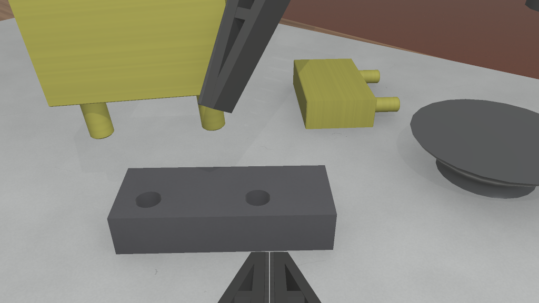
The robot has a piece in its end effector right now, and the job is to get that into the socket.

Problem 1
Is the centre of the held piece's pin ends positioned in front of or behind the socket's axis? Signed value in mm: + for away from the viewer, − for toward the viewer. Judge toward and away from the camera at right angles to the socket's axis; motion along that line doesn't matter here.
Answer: 12.4
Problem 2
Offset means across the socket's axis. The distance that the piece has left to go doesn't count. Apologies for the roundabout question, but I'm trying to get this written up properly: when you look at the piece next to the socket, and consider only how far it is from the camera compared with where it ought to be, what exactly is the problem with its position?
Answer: It's too far from the camera
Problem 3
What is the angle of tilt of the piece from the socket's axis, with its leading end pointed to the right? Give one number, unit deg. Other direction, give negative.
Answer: 4.5
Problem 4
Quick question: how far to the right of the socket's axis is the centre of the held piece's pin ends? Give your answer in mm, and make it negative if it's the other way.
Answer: -12.9
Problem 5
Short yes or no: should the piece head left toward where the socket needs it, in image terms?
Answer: No
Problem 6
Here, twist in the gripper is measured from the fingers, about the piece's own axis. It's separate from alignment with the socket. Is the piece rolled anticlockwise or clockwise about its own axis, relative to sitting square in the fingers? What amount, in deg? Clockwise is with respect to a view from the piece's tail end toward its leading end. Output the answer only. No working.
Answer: 28.7 deg anticlockwise
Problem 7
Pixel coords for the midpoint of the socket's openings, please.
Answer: [203, 198]
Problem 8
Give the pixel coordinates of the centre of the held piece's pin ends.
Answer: [158, 129]
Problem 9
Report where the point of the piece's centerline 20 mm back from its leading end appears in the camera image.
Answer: [145, 77]
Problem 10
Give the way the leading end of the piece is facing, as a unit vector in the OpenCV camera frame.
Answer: [0.08, 0.84, 0.54]
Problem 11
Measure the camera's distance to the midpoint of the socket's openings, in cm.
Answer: 16.5 cm
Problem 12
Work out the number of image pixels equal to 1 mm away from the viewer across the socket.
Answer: 1.7
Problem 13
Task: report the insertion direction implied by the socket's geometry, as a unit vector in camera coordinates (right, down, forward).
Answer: [0.00, 0.84, 0.54]
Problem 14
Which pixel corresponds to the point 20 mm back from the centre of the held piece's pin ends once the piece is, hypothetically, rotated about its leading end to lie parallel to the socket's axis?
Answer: [150, 77]
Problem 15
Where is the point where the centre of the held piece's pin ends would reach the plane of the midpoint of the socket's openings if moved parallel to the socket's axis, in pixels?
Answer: [166, 183]
